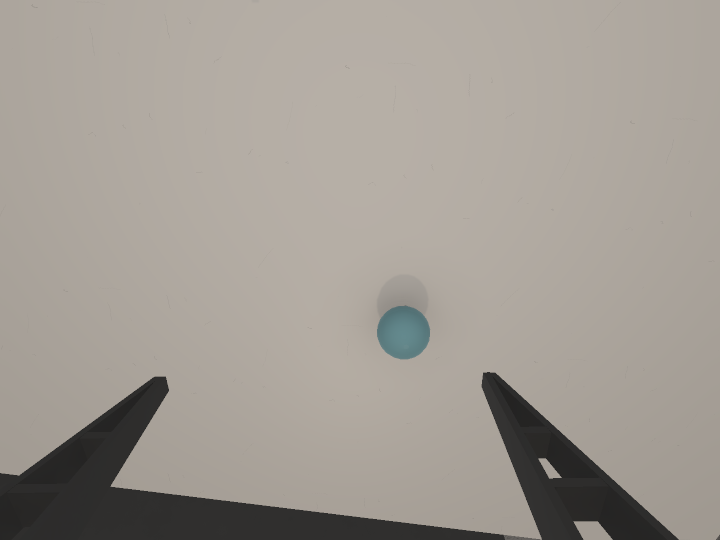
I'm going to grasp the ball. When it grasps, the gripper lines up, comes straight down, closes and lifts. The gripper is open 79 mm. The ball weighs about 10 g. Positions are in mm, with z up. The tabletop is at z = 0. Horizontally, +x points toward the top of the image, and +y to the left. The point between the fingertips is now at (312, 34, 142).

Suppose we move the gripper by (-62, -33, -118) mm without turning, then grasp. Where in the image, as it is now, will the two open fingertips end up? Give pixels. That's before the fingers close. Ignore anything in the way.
(334, 342) and (469, 341)

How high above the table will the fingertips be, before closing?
24 mm

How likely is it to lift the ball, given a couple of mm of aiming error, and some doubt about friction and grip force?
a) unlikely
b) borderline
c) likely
b

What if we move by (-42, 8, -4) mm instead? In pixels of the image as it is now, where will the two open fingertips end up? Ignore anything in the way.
(172, 488) and (435, 485)

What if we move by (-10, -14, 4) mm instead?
(222, 427) and (537, 424)

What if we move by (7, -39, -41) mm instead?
(333, 289) and (566, 286)

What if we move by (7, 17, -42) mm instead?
(169, 289) and (400, 286)

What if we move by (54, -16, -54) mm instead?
(261, 141) and (503, 137)

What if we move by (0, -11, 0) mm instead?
(209, 383) and (524, 379)

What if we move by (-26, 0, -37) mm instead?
(226, 376) and (444, 373)

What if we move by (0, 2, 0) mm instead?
(158, 383) and (472, 379)
